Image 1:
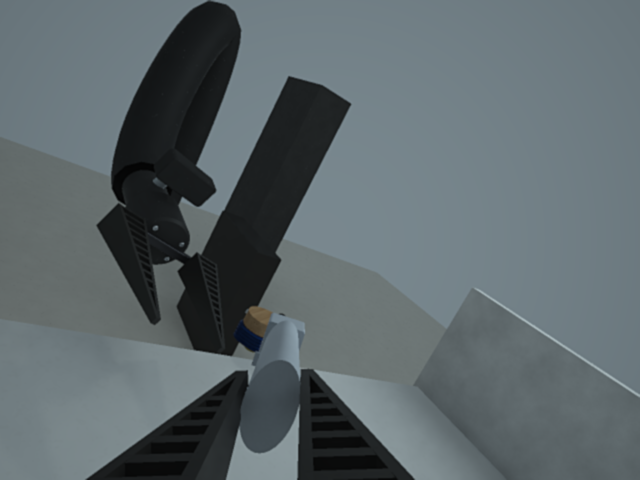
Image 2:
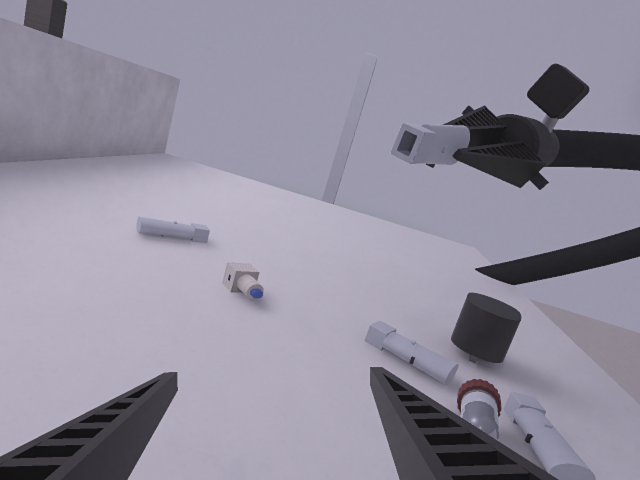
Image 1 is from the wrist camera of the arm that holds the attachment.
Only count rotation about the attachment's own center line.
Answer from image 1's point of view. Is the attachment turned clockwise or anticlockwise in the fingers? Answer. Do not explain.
clockwise
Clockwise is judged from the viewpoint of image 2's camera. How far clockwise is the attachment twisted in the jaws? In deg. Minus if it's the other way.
-19
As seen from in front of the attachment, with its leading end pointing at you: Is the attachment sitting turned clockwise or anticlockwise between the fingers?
anticlockwise
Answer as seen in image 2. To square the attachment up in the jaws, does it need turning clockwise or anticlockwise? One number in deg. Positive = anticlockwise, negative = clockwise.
-19
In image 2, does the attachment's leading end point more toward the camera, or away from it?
toward
